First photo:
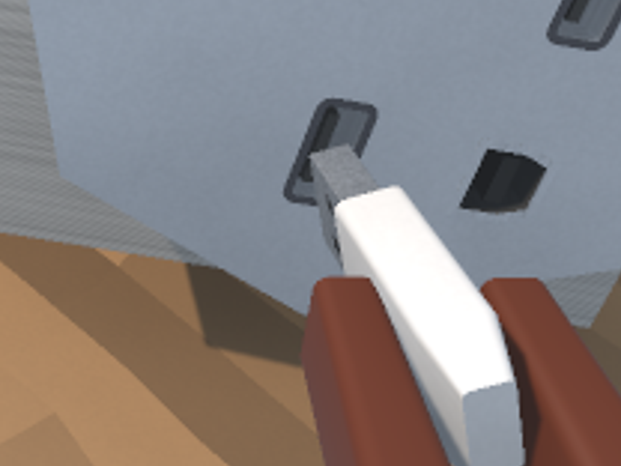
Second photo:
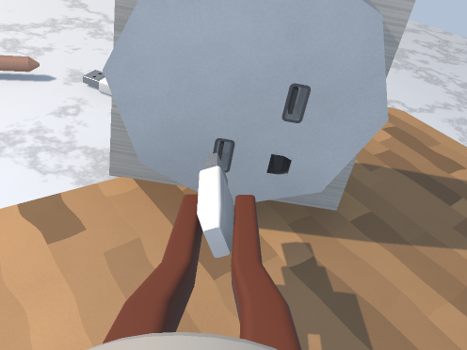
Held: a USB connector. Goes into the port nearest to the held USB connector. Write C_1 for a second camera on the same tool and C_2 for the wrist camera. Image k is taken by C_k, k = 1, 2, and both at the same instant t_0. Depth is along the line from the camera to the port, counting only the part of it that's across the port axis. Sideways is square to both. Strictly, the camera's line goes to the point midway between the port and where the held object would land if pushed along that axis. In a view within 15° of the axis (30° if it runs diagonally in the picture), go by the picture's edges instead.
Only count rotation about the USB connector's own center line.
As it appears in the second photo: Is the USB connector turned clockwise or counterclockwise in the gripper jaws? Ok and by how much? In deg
Counterclockwise, 16°
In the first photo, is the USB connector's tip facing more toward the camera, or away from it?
Away
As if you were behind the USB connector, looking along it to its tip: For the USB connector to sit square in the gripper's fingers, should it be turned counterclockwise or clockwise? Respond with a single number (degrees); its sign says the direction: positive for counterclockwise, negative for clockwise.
-16
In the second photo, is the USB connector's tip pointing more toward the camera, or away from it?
Away
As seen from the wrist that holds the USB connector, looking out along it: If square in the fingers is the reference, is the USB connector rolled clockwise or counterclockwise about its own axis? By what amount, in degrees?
Counterclockwise, 16°
